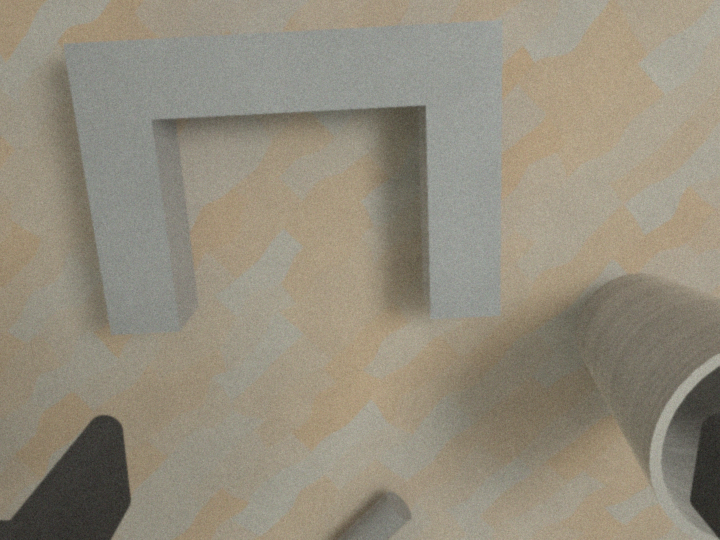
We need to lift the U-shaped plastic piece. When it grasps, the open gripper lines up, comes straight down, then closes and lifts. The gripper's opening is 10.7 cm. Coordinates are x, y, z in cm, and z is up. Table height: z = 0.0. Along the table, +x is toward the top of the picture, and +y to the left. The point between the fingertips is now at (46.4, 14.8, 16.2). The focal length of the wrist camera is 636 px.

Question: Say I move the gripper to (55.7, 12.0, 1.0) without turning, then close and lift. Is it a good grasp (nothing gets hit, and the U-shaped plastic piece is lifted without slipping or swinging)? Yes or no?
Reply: No
